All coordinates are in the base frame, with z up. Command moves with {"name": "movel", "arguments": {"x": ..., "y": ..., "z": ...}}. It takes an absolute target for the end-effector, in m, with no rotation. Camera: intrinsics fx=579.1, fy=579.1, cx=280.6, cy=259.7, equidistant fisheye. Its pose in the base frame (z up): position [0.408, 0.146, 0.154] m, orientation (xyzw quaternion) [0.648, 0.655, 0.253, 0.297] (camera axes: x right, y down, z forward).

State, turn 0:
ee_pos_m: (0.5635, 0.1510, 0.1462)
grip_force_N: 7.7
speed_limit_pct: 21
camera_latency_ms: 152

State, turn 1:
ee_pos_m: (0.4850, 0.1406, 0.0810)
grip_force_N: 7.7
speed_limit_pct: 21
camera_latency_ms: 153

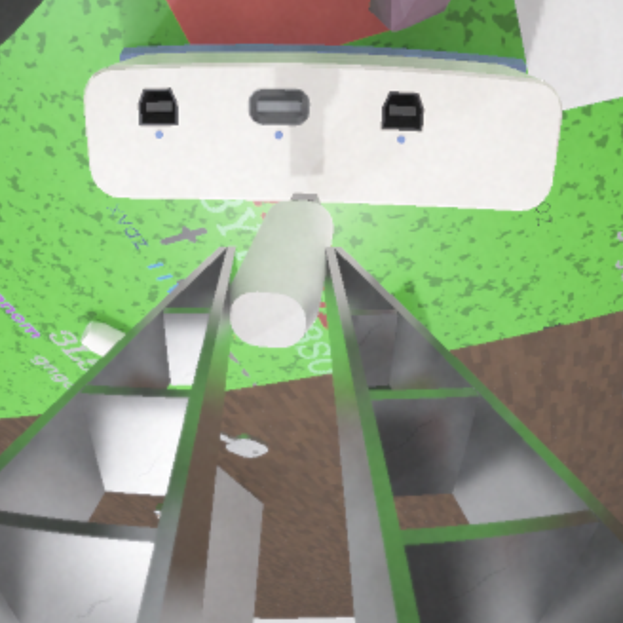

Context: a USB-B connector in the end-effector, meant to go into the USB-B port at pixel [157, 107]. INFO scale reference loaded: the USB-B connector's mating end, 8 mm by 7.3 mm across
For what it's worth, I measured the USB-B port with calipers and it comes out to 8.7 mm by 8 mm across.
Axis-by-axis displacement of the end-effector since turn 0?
(-0.0785, -0.0104, -0.0652)
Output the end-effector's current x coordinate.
0.4850 m
